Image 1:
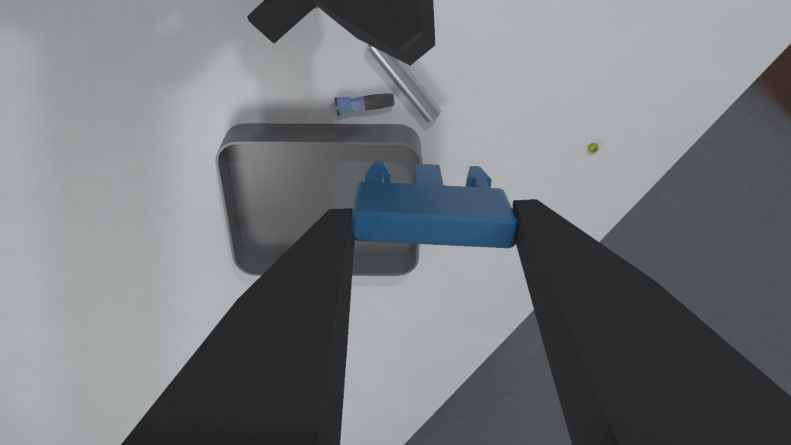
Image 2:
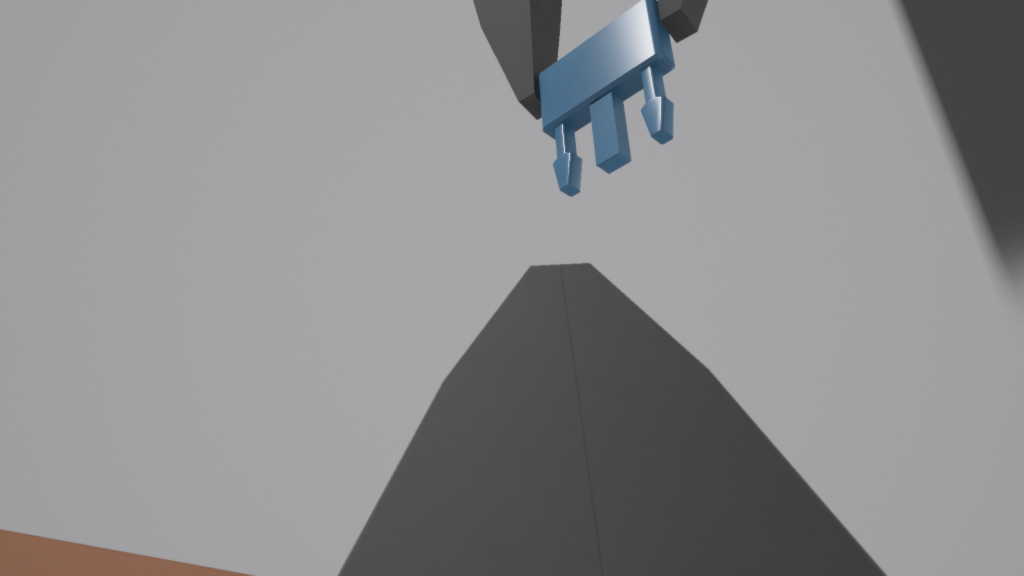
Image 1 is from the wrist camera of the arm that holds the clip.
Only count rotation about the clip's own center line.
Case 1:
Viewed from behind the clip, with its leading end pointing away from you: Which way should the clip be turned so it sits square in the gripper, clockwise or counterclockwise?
Counterclockwise
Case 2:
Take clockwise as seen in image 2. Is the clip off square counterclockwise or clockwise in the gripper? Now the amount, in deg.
Counterclockwise, 6 deg
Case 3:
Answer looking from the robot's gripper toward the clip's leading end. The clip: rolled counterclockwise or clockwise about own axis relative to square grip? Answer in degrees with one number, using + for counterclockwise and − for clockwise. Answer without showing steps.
-6
